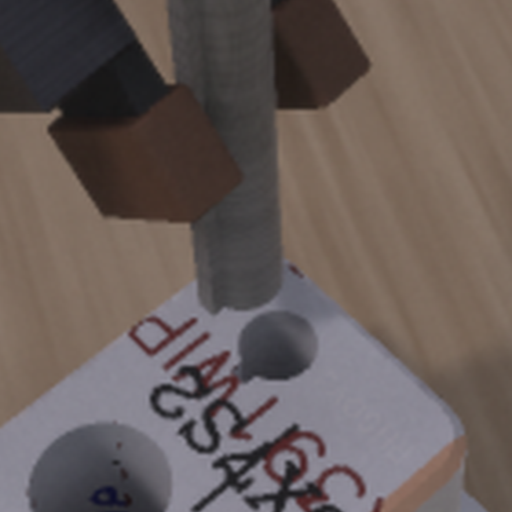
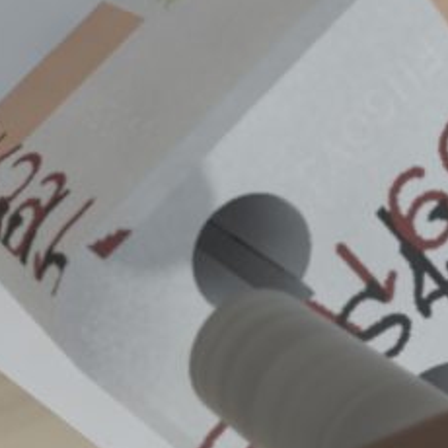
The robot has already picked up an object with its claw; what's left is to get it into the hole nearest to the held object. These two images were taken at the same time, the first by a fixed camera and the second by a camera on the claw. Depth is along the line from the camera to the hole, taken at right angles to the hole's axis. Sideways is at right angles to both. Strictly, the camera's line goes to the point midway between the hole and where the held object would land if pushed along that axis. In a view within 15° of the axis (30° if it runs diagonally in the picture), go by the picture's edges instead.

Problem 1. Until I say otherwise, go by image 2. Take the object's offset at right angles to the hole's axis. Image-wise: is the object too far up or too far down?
Too far down
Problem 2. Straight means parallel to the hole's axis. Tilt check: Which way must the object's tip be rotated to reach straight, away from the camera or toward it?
The tip must be rotated 3° away from the camera.
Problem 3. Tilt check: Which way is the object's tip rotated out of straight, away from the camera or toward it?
The tip is rotated 3° toward the camera.
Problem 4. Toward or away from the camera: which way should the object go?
Away from the camera
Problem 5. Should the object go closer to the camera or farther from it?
Farther
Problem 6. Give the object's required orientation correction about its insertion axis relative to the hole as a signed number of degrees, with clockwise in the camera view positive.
5°
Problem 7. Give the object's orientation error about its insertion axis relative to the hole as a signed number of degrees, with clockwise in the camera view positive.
-5°
